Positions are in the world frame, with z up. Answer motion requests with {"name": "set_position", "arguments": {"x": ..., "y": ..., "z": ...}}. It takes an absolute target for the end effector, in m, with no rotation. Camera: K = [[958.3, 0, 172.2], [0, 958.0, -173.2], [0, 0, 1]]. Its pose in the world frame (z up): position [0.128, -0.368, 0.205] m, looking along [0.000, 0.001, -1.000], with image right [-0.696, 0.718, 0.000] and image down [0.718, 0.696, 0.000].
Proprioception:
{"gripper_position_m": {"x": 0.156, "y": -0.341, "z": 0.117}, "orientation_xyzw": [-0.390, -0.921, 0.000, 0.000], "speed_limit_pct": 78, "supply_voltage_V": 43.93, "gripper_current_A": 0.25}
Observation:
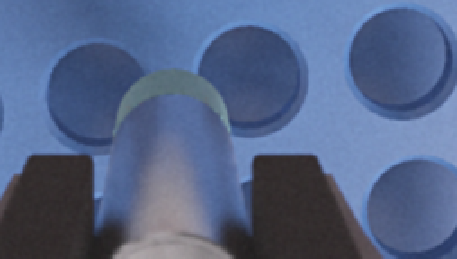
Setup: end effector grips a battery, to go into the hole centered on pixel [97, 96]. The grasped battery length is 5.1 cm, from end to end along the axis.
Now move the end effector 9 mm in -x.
{"name": "set_position", "arguments": {"x": 0.147, "y": -0.341, "z": 0.117}}
